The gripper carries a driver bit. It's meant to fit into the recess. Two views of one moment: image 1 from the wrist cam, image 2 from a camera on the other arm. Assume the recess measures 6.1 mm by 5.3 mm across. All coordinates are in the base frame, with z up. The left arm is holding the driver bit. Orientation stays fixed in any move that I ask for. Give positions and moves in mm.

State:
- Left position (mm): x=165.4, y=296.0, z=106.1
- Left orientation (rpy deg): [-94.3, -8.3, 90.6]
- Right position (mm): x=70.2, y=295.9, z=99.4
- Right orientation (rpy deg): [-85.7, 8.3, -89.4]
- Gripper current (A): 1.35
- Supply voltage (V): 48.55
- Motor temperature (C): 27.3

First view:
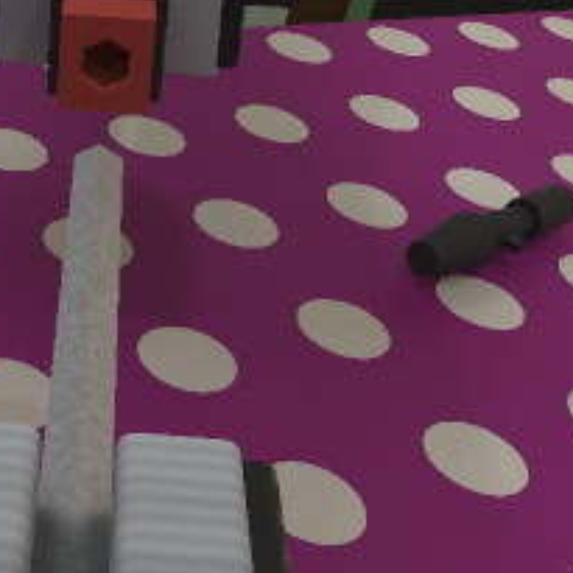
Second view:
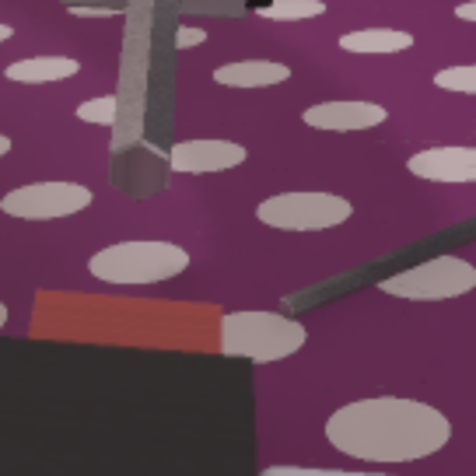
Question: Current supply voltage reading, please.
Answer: 48.55 V
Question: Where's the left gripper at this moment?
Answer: x=165.4, y=296.0, z=106.1
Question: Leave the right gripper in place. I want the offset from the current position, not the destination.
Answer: x=0.0, y=0.0, z=0.0
